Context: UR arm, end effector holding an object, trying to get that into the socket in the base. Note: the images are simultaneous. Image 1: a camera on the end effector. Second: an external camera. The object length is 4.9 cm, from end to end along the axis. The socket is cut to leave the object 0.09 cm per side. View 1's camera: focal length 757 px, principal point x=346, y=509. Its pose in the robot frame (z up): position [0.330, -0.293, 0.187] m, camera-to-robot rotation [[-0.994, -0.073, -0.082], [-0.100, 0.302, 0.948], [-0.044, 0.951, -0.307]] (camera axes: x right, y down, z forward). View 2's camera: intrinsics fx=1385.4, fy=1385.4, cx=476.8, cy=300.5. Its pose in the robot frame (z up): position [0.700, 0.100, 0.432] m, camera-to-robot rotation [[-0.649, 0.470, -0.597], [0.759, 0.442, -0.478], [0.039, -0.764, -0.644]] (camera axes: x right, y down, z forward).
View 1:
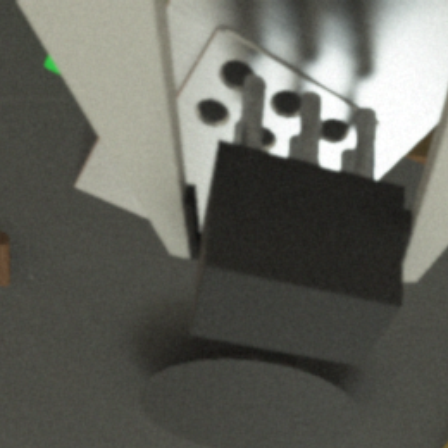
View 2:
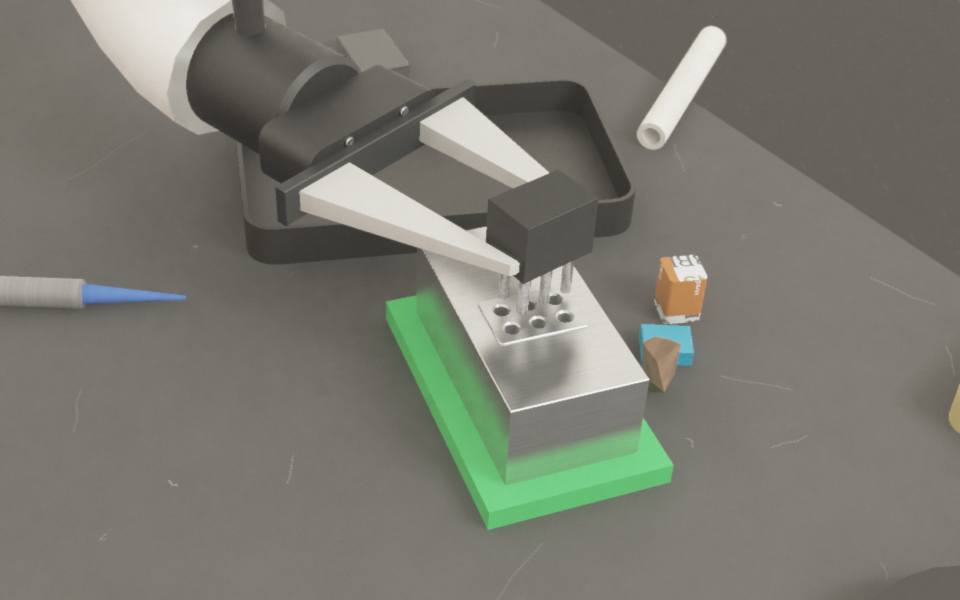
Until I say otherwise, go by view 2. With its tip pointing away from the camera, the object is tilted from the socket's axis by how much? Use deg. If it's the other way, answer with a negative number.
-0.1

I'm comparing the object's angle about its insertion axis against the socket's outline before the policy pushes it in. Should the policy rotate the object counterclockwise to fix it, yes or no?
No.

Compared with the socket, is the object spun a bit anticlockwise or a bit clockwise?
anticlockwise

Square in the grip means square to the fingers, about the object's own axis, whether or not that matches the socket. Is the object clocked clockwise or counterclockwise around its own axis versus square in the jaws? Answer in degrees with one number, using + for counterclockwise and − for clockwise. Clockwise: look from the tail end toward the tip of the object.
-10.5

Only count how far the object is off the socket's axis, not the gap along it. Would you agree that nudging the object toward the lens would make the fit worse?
No

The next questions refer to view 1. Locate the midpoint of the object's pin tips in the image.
x=305, y=121

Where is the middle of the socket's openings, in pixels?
x=273, y=122

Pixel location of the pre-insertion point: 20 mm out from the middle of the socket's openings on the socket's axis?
x=266, y=196

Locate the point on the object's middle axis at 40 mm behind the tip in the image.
x=294, y=280

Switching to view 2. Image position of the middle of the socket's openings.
x=533, y=313

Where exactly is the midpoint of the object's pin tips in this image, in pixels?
x=534, y=293

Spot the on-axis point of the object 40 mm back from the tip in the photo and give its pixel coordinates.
x=541, y=217

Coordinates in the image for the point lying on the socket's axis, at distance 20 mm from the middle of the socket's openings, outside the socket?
x=536, y=276

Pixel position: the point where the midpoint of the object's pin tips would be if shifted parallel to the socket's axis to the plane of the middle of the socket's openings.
x=534, y=300

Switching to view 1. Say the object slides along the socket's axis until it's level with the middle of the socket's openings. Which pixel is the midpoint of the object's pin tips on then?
x=306, y=107
